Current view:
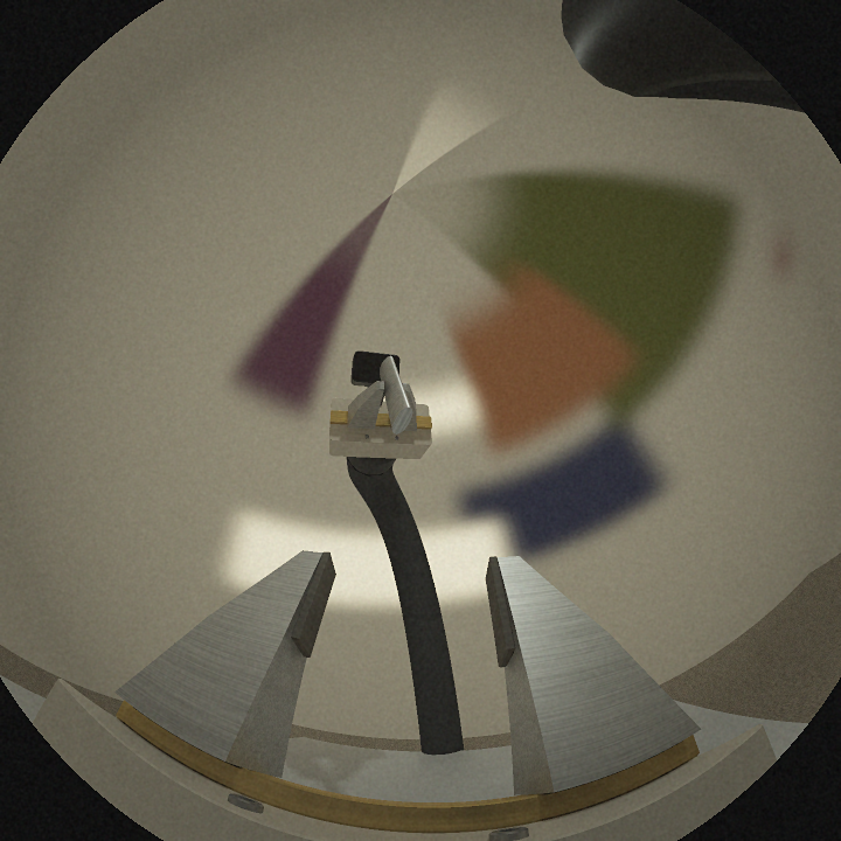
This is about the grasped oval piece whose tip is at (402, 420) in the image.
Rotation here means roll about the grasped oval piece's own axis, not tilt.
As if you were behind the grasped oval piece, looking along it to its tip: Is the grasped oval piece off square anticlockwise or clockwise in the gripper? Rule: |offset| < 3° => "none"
Anticlockwise

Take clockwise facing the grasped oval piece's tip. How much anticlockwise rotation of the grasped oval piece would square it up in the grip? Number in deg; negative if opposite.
18

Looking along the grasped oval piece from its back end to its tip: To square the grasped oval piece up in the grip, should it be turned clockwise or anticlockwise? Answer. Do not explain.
Clockwise

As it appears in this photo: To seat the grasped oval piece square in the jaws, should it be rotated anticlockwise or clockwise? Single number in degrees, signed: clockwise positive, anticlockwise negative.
-18
